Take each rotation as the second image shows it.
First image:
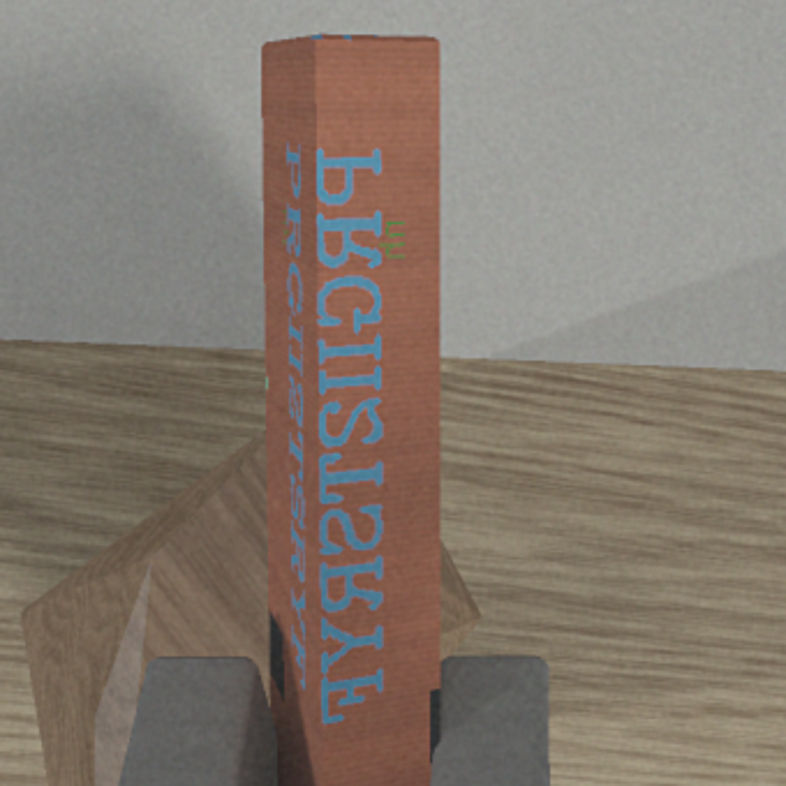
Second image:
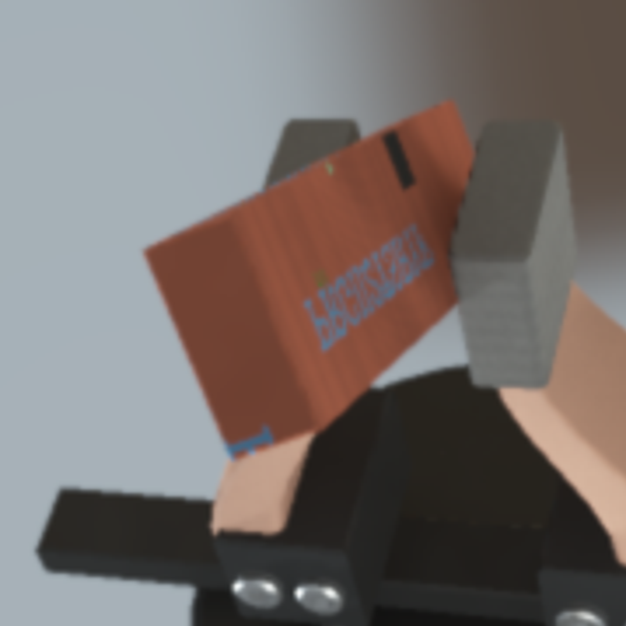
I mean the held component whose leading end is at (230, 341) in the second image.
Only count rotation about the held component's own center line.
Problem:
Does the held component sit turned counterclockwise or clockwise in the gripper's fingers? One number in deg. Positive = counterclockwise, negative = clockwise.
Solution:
+23
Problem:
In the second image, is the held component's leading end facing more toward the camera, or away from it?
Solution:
toward
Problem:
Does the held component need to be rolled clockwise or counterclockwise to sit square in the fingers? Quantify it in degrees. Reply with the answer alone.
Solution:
clockwise, 23 degrees
